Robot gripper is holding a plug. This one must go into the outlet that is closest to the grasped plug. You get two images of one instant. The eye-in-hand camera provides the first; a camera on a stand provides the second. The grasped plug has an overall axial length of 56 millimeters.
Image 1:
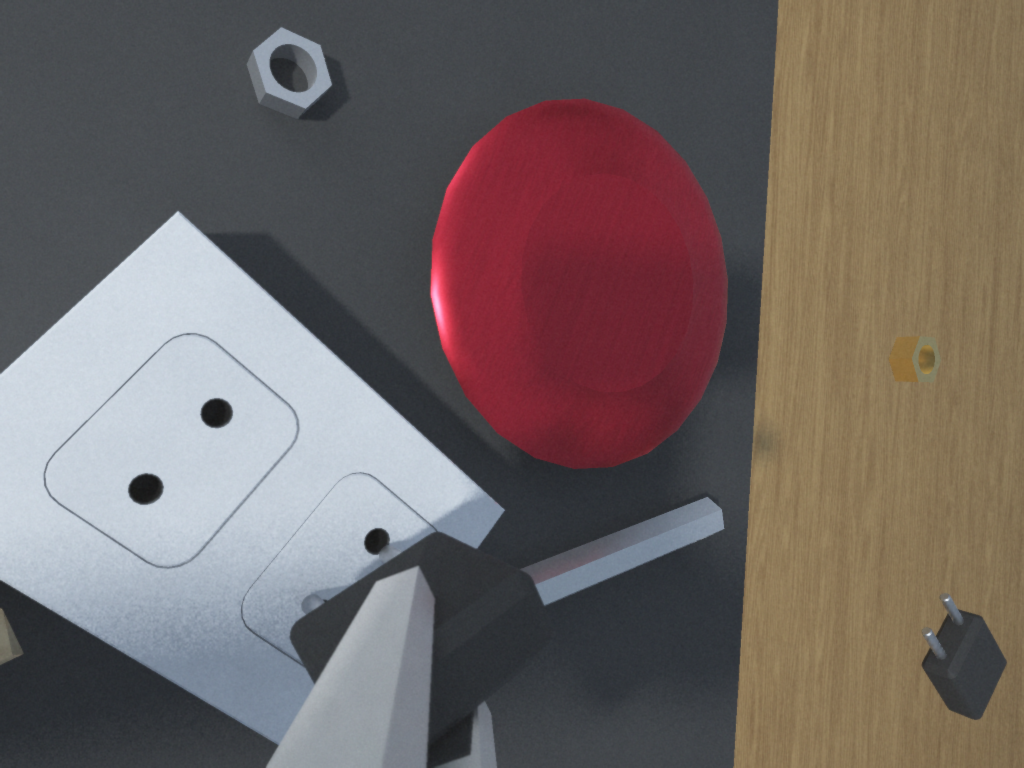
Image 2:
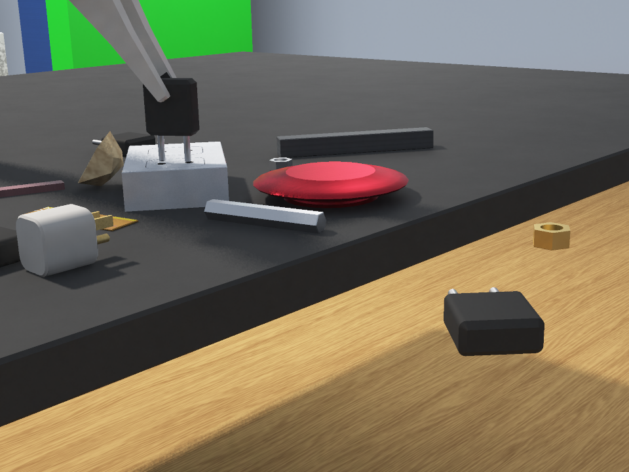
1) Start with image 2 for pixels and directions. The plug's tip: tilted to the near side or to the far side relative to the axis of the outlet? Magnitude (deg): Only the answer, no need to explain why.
0°
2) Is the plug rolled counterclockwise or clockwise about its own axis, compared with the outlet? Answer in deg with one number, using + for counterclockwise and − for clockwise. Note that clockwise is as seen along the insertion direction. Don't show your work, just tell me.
-22
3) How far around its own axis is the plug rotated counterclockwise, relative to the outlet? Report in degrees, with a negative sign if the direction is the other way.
-22
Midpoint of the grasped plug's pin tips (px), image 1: [350, 578]
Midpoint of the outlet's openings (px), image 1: [349, 576]
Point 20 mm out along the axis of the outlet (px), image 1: [380, 603]
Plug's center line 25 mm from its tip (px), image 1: [391, 612]
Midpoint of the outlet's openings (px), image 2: [175, 162]
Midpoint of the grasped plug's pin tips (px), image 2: [175, 161]
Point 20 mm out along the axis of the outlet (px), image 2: [173, 134]
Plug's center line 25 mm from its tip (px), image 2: [172, 125]
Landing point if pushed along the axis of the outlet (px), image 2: [175, 162]
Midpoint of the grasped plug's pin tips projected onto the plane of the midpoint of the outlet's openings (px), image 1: [348, 576]
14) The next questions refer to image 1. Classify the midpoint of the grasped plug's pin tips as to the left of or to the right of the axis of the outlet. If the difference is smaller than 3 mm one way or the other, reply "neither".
neither
